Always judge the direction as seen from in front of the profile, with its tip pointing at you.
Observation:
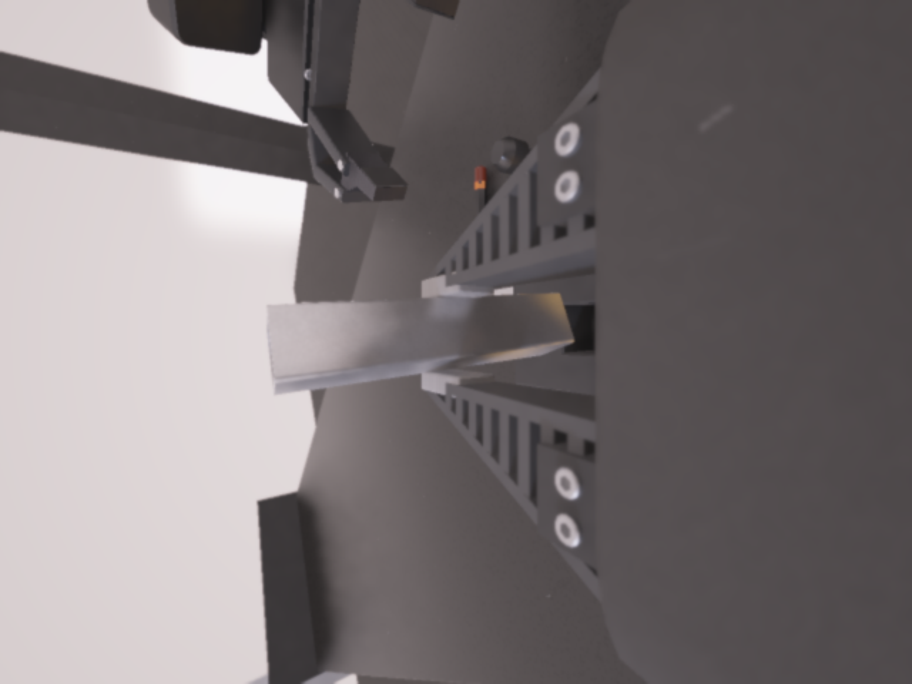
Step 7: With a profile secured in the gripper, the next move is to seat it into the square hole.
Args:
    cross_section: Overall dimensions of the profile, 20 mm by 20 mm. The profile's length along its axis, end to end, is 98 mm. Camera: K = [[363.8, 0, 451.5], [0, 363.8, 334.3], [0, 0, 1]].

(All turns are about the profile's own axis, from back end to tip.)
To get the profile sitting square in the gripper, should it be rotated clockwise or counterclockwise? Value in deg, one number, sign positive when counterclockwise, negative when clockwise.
17.9
